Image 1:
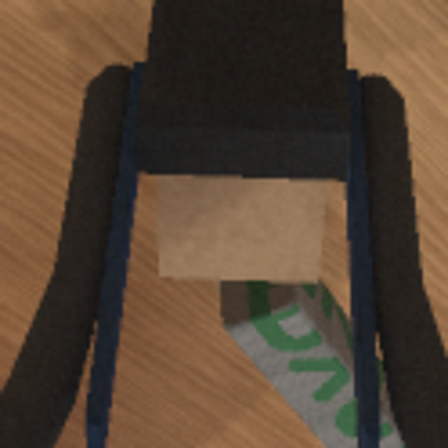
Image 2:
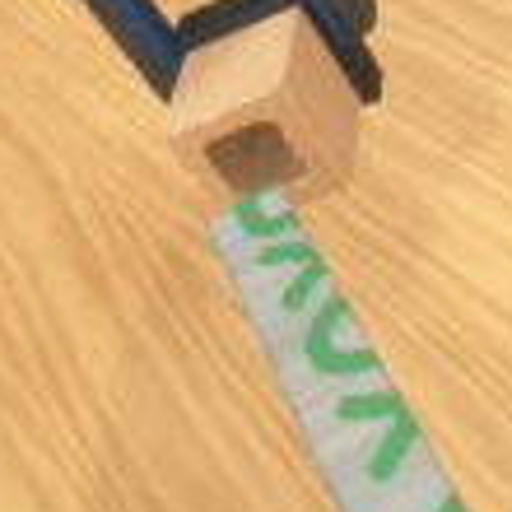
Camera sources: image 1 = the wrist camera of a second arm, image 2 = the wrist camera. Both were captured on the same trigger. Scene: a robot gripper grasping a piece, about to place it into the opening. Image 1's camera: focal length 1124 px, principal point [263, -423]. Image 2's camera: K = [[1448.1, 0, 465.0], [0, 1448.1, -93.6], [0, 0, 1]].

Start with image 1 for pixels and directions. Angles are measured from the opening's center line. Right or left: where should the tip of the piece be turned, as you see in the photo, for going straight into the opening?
right
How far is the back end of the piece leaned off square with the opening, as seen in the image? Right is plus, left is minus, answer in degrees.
25°
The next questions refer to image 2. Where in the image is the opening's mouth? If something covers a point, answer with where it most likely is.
[256, 162]
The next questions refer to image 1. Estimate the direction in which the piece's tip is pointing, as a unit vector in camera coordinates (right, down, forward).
[-0.39, -0.79, -0.48]
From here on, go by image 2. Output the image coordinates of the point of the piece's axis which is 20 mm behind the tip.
[318, 348]
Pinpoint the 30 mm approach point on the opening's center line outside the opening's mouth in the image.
[208, 377]
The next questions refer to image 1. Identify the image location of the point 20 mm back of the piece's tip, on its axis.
[324, 365]
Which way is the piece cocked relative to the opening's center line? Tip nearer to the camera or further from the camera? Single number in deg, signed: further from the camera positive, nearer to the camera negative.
-6
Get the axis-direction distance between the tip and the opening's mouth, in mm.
11.1
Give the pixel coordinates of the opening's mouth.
[241, 207]
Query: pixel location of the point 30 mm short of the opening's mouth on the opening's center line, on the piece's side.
[234, 385]
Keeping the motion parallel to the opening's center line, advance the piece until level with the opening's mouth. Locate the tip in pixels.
[257, 206]
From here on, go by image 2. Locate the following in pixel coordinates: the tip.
[255, 228]
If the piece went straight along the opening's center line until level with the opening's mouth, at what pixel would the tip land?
[270, 158]
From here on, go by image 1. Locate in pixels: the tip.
[254, 277]
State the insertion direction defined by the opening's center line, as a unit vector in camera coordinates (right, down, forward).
[0.03, -0.90, -0.44]
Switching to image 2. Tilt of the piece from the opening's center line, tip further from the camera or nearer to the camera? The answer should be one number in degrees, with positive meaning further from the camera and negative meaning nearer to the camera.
12
